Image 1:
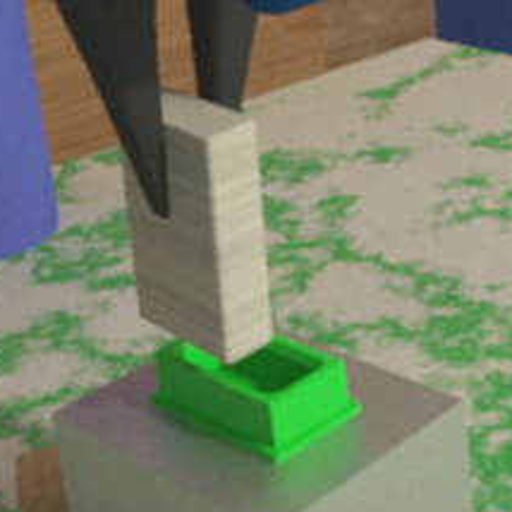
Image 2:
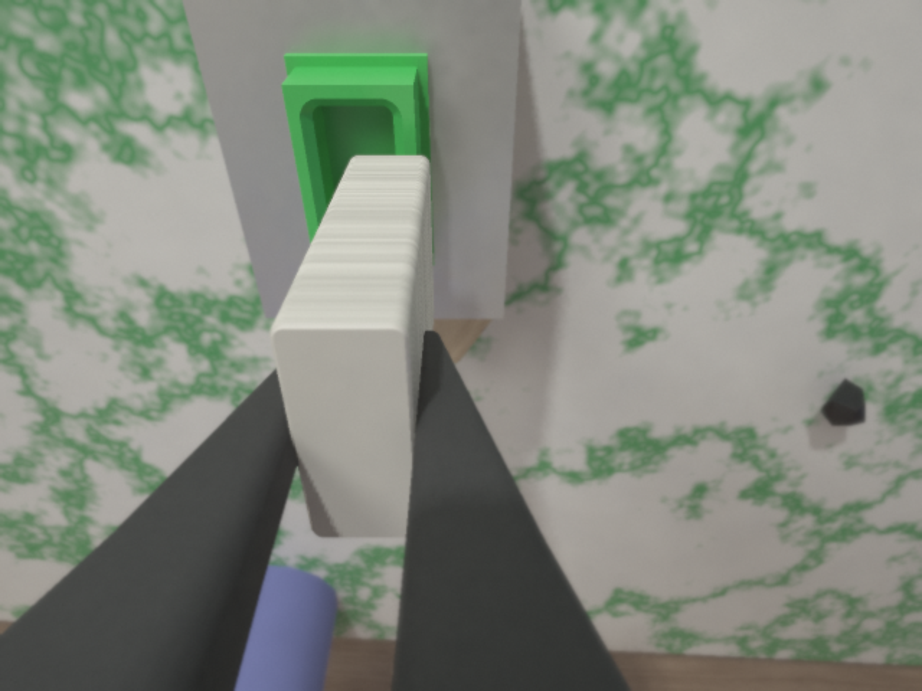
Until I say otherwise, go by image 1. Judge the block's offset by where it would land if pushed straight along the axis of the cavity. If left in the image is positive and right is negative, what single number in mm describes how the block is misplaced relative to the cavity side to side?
+9.3 mm
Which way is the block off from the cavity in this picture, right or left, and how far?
Left, 9.3 mm
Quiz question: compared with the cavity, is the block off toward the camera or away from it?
Toward it
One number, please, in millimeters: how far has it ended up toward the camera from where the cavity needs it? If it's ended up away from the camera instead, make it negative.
+0.7 mm
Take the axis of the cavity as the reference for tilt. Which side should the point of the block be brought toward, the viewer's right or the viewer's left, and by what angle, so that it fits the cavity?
The viewer's right, 3°
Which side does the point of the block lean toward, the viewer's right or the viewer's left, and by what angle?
The viewer's left, 3°
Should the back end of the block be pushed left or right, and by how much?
Left, 3°
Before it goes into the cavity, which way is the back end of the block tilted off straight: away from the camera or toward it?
The back end is tilted 4° toward the camera.
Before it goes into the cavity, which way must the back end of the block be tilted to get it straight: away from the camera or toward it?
The back end must be tilted 4° away from the camera.
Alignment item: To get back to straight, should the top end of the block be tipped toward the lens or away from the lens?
The top end should be tipped 4° away from the lens.
